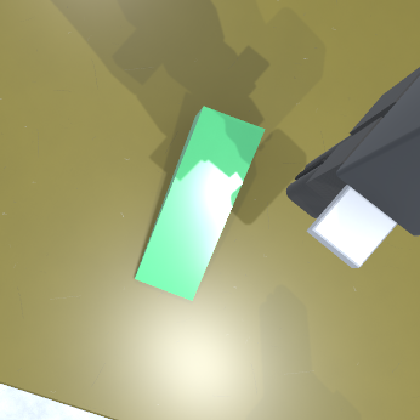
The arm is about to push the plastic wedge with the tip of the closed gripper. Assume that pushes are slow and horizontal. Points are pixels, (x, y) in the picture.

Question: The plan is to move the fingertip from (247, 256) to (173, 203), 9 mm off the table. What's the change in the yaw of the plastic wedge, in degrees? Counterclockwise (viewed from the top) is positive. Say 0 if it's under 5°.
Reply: -48
